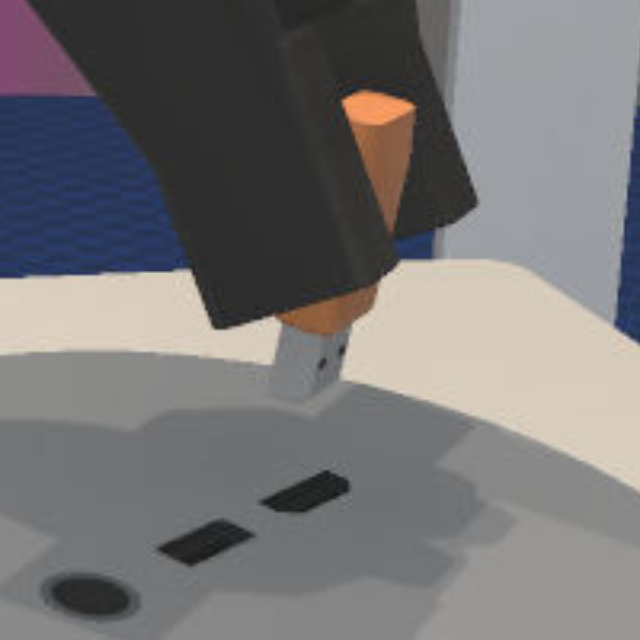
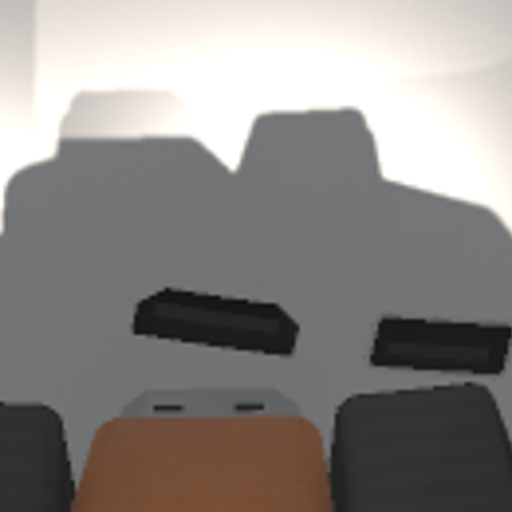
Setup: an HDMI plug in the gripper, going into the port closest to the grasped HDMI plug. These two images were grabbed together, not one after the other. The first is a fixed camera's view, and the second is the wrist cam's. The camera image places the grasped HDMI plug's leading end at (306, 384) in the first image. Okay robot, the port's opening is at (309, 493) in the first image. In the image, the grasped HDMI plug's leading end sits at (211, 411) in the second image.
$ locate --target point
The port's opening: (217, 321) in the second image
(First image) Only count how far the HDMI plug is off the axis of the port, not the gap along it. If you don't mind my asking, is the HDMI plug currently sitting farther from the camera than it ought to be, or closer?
farther
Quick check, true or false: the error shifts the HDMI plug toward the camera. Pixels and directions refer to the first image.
False
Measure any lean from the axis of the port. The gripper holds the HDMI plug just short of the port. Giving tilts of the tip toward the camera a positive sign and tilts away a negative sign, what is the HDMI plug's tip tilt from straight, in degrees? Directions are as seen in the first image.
+2°
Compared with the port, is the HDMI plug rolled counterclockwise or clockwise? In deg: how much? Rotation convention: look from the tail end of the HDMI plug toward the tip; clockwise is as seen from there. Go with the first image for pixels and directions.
counterclockwise, 12°
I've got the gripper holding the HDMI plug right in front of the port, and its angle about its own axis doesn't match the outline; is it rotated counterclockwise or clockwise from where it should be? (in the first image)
It's rotated 12° counterclockwise from where it should be.
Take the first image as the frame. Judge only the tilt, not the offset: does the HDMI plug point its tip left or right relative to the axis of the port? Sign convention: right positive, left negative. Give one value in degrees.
-2
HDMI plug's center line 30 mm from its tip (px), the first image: (363, 140)
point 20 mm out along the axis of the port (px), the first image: (340, 337)
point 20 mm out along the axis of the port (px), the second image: (223, 414)
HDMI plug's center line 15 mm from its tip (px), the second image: (205, 494)
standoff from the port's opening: 12.7 mm
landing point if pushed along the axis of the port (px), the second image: (208, 353)
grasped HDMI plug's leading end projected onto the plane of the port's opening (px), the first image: (287, 483)
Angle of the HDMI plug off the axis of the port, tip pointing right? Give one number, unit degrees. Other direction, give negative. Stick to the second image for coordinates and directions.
2
